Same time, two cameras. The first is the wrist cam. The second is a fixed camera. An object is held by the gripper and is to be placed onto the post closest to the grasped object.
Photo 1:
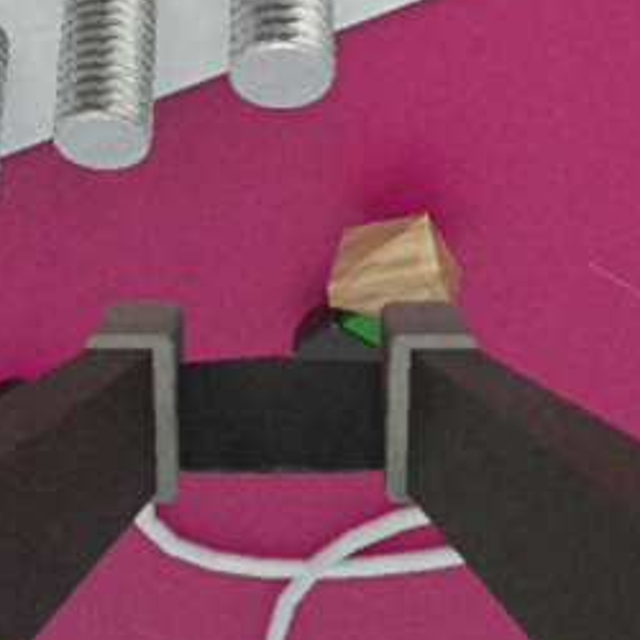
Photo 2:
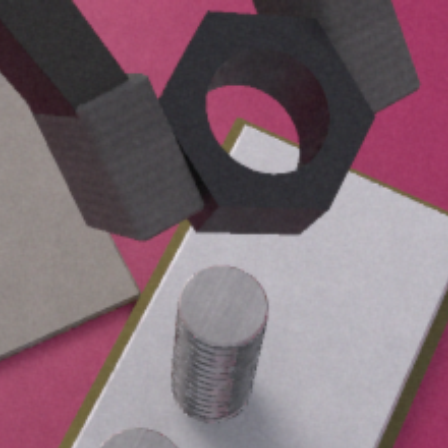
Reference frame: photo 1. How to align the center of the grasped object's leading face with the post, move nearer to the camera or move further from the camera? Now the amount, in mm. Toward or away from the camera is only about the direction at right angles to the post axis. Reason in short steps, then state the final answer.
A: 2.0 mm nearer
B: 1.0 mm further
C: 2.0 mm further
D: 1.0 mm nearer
Photo 1: leading end at (281, 367), post at (281, 78)
Photo 2: leading end at (242, 143), post at (223, 304)
Let g be the gap along the axis, d the offset away from photo 1's camera, and s the offset to the right in photo 1
s ≈ -0.1 mm
In photo 1 it looks 37.1 mm out along the axis: 0.8 g + 0.59 d = 37.1
In photo 2 it looks 22.3 mm out along the axis: 0.46 g - 0.65 d + 0.61 s = 22.3
Solving: g = 47.1 mm, d = -1.0 mm
Answer: B
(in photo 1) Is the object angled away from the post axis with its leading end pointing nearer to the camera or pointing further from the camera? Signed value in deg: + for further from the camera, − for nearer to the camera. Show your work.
If it were straight, the object would be seen about 66° from end-on
It's seen about 84° from end-on
Its back end leans 84 - 66 = 18° further from the camera, so its leading end points nearer to the camera
Answer: -18
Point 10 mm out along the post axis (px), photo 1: (281, 136)
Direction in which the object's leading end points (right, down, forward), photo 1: [0.00, -1.00, 0.10]
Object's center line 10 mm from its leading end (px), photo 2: (261, 120)
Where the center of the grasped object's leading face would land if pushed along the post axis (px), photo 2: (218, 298)
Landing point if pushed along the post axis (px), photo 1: (281, 73)
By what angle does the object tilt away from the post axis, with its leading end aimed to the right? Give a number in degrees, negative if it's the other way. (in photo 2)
-12
